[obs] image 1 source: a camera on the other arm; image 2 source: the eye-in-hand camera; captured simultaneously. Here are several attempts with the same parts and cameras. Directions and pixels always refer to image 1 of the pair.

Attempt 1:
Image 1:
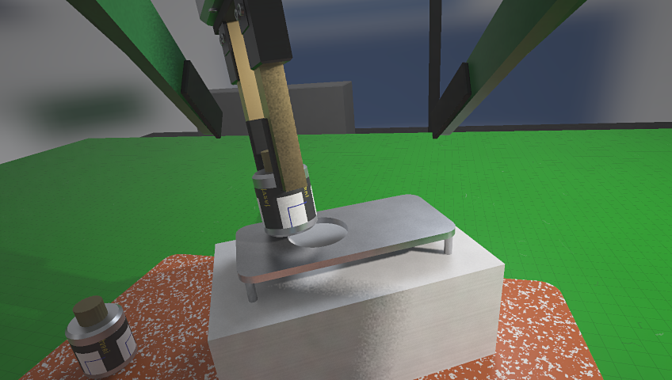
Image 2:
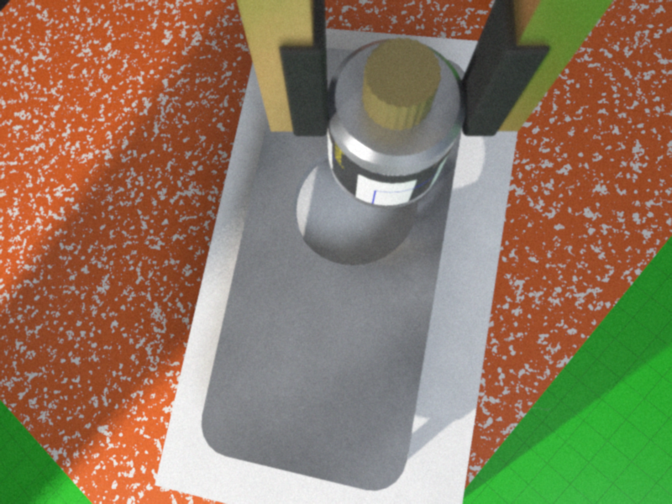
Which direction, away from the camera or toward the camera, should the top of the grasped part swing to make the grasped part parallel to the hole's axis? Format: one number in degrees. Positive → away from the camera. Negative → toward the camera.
-9
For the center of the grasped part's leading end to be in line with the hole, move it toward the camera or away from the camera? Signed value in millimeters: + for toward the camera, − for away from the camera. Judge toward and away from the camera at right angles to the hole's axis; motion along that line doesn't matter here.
5.0
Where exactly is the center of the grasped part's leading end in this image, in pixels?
(291, 227)
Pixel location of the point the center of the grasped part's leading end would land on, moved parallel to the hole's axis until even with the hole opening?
(292, 231)
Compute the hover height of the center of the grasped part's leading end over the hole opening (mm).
2.7

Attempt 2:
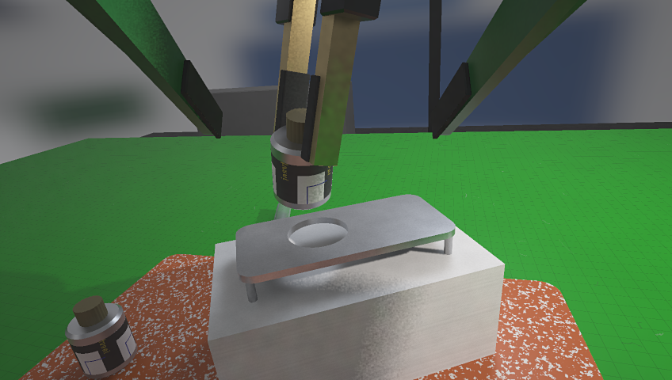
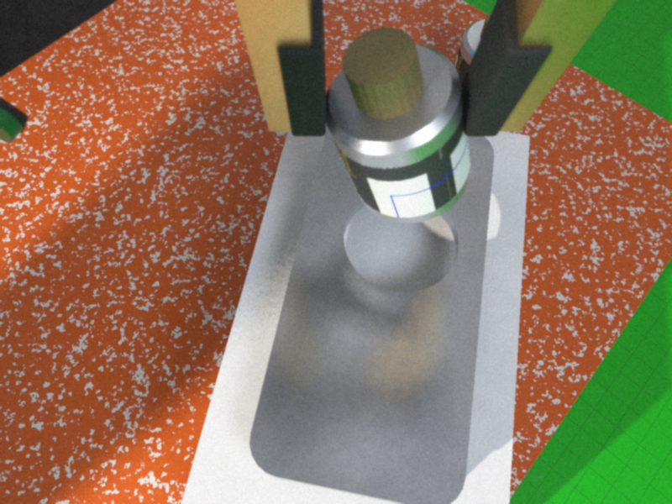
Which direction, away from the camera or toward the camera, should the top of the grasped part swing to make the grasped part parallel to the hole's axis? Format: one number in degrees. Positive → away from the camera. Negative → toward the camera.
16
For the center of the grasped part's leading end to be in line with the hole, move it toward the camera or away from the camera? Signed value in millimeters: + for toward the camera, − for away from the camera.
-2.0
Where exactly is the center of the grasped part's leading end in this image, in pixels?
(302, 193)
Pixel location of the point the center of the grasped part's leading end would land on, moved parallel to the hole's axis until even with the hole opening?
(307, 234)
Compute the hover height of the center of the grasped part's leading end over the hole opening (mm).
27.8

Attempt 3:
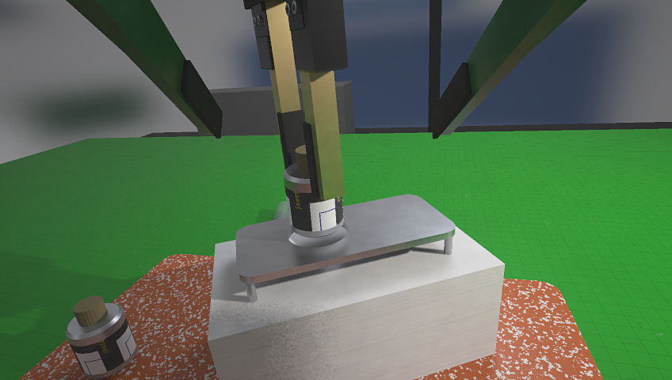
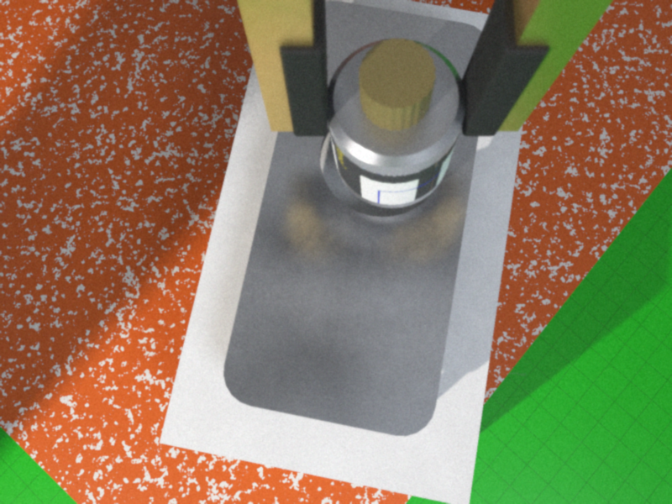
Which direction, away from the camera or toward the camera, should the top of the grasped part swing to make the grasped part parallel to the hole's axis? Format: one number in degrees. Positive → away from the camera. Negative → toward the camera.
4
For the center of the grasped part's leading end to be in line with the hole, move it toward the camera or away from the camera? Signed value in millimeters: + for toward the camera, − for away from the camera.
2.8
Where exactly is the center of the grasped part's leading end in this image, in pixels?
(317, 224)
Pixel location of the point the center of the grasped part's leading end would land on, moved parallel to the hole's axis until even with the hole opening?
(317, 229)
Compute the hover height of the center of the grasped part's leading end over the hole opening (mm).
3.3

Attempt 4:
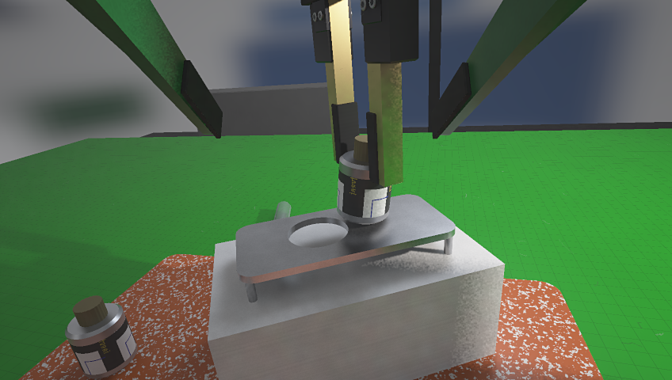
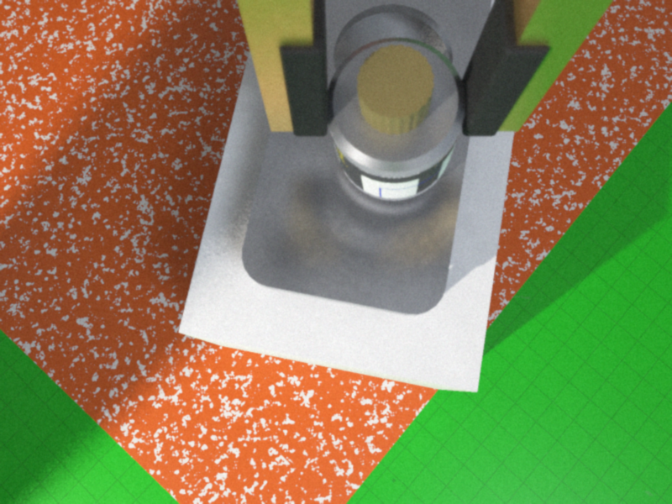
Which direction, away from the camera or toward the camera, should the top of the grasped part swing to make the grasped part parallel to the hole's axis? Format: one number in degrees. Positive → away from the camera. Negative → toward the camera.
2
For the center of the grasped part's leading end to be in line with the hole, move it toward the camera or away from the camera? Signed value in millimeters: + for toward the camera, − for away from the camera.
13.0
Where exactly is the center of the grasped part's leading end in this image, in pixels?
(362, 213)
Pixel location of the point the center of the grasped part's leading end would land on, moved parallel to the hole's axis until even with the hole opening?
(362, 217)
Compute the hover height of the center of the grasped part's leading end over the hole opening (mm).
3.6

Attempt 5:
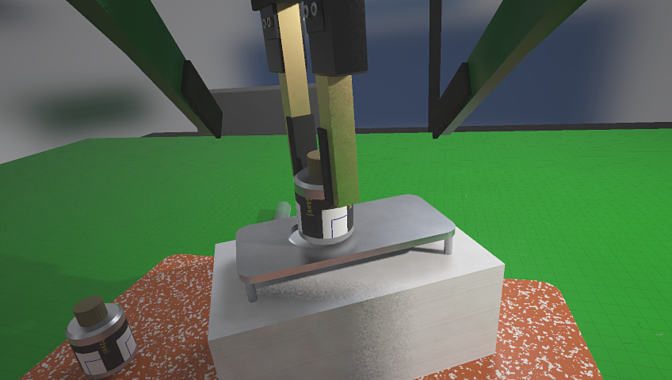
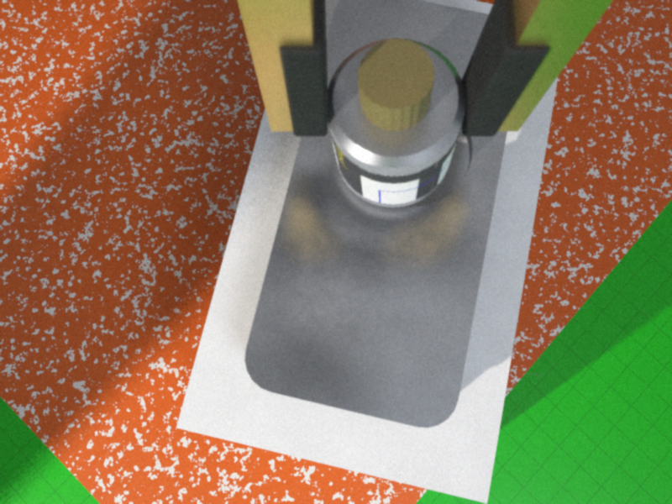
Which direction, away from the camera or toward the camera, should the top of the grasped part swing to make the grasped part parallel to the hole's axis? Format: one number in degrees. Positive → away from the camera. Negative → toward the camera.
4
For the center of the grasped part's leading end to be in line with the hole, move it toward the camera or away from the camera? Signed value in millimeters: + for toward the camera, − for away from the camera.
-3.7
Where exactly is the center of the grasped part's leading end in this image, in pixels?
(326, 231)
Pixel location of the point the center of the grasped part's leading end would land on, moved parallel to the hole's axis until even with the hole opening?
(326, 233)
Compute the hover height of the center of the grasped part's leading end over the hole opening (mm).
1.4
